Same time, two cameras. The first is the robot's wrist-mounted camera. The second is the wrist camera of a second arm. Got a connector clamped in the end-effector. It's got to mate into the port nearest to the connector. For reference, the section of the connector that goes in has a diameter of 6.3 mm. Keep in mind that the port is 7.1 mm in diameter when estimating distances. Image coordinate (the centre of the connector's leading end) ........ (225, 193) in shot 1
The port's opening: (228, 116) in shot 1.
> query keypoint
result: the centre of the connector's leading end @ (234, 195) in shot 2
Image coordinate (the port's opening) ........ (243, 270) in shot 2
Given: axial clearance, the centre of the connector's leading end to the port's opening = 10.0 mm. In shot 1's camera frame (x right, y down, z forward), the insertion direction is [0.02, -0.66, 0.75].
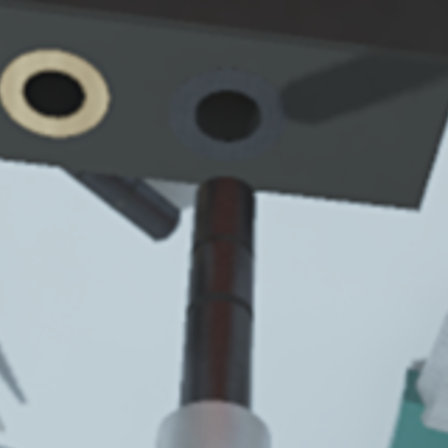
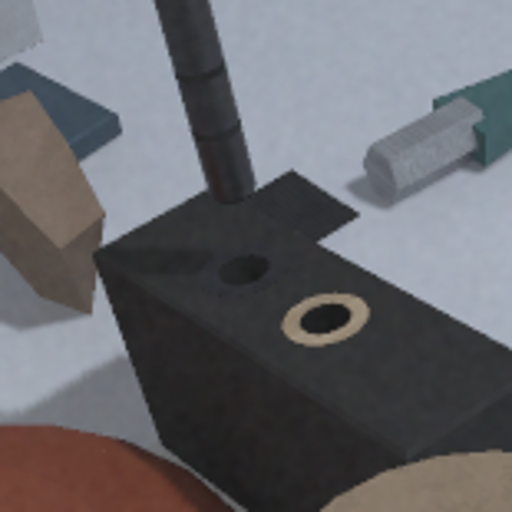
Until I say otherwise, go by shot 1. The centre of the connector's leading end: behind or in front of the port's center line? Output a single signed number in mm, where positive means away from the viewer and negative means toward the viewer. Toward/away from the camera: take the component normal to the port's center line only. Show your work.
Shot 1: tip at (225, 193), port at (228, 116)
Shot 2: tip at (234, 195), port at (243, 270)
Let g be the gap along the axis, d the offset away from shot 1's camera, and s the offset to the right in shot 1
s ≈ 0.2 mm
In shot 1 it looks 7.7 mm out along the axis: 0.63 g + 0.77 d = 7.7
In shot 2 it looks 1.4 mm across the axis (right is positive): 0.84 d - 0.54 s = 1.4
Solving: g = 10.0 mm, d = 1.8 mm
Answer: 1.8
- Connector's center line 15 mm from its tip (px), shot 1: (220, 304)
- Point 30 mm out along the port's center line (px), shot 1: (217, 332)
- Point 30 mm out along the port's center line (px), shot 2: (182, 48)
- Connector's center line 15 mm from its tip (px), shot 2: (204, 82)
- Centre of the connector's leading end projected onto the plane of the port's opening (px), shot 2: (253, 263)
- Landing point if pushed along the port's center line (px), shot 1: (228, 129)
